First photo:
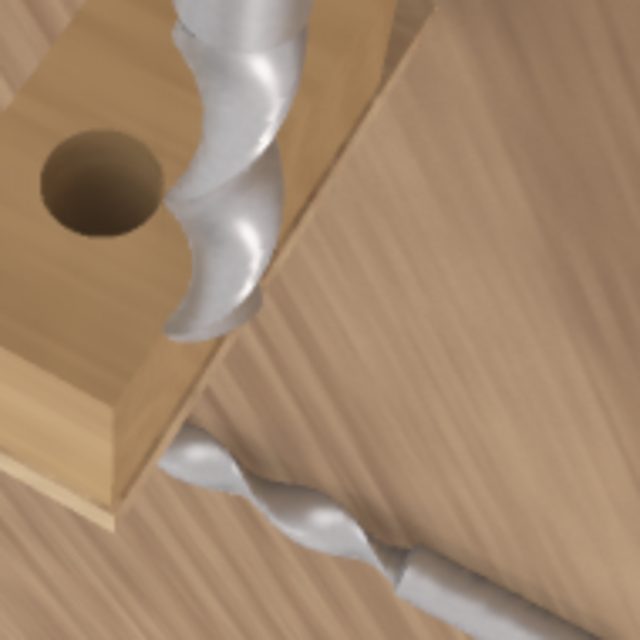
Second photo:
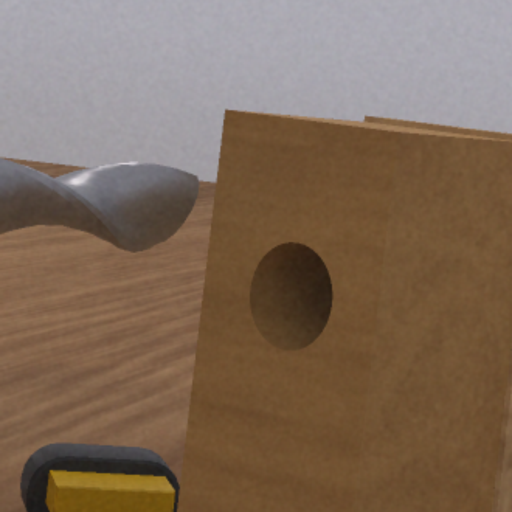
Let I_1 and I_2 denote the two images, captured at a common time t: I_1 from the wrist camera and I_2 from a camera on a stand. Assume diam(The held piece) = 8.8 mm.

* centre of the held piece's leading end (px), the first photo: (213, 314)
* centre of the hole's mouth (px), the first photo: (102, 183)
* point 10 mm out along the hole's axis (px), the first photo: (102, 122)
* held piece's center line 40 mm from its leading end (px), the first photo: (238, 44)
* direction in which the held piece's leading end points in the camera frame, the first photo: [-0.05, 0.49, 0.87]
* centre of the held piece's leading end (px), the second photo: (173, 208)
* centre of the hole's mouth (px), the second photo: (290, 296)
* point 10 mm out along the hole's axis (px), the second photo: (218, 297)
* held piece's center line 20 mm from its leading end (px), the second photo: (19, 203)
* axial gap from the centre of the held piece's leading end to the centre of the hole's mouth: 2 mm
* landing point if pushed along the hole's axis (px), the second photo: (188, 209)
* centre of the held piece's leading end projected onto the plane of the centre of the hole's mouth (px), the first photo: (212, 325)
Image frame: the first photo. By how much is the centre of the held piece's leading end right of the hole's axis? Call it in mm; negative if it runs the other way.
10
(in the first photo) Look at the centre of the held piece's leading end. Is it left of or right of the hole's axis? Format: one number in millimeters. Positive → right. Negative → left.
10
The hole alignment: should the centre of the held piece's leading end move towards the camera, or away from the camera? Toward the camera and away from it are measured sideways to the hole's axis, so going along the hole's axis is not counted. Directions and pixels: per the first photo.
away
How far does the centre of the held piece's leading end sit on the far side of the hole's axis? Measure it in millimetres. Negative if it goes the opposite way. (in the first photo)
-13
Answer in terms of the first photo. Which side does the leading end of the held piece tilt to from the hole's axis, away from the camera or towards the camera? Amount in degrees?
0°
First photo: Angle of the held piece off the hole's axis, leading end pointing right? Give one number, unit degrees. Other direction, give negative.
0
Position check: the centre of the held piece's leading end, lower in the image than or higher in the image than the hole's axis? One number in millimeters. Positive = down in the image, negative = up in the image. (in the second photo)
-8
